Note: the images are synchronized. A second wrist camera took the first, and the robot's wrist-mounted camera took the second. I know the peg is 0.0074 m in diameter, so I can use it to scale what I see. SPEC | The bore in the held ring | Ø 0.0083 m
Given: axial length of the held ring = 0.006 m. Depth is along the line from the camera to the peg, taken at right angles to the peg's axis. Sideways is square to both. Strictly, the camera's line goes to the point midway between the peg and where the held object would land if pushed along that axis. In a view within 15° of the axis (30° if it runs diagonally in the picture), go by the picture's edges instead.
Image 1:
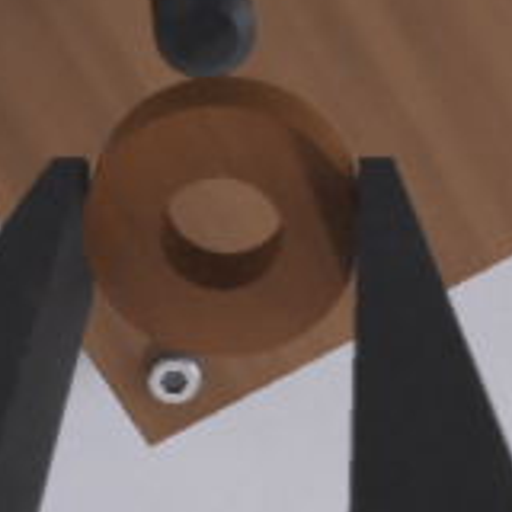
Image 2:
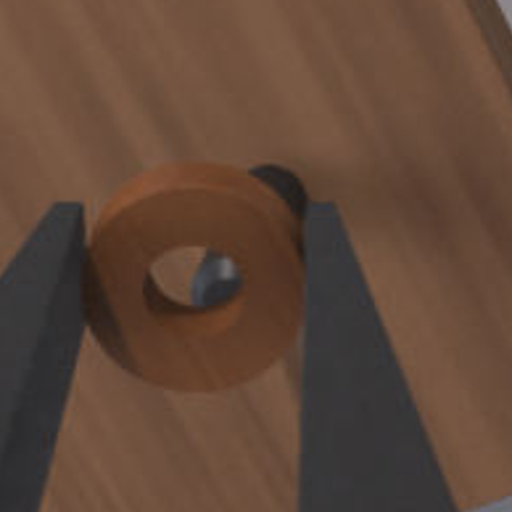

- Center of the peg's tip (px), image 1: (206, 38)
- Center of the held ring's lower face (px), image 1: (226, 198)
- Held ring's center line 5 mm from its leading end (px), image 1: (221, 229)
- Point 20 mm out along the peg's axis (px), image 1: (225, 148)
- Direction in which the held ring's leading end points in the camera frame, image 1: [0.00, -0.39, 0.92]
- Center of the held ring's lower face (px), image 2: (198, 261)
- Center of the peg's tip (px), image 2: (227, 301)
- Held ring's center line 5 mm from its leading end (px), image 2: (194, 287)
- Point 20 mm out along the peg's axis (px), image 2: (182, 409)
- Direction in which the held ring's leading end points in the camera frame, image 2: [0.00, -0.39, 0.92]
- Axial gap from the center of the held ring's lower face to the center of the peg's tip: 9.6 mm
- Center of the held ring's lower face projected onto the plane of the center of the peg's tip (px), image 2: (219, 216)
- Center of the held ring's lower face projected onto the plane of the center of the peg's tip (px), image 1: (217, 144)
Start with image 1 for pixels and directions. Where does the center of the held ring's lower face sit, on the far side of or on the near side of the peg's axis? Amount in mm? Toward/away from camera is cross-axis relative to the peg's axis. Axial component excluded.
8.3 mm to the far side
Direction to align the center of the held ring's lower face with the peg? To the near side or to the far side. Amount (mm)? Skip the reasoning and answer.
8.3 mm to the near side
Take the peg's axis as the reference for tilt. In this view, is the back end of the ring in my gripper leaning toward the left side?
Yes
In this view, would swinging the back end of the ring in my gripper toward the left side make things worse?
Yes
